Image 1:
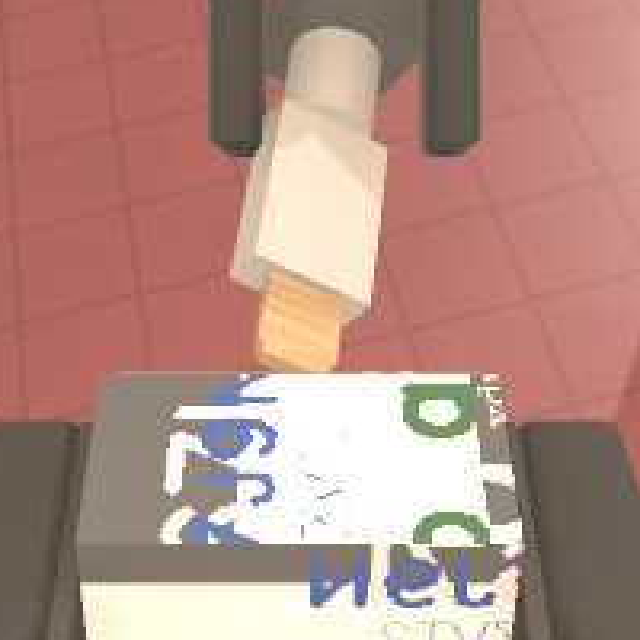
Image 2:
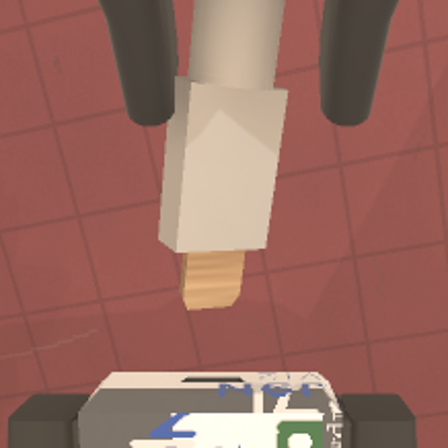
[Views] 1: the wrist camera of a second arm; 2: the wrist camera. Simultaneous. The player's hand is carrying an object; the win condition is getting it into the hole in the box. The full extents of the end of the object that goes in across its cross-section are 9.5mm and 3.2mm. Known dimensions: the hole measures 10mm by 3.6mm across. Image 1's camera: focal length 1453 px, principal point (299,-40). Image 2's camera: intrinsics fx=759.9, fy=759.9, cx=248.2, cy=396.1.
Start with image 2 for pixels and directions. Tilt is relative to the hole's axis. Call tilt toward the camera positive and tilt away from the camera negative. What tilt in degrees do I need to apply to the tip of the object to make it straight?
+13°
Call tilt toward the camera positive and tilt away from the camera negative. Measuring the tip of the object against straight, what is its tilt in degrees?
-13°
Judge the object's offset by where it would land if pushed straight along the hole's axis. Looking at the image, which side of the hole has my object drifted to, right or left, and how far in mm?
Left, 1.0 mm
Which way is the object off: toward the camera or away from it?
Away from the camera, 3.2 mm.
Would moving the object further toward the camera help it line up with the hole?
Yes
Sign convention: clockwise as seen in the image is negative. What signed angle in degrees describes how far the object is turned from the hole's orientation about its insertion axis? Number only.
31
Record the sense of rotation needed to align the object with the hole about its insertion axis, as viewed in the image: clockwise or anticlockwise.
clockwise
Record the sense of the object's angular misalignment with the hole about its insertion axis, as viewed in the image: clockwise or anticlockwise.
anticlockwise
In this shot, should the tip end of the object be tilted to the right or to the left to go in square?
It should be tilted to the right.
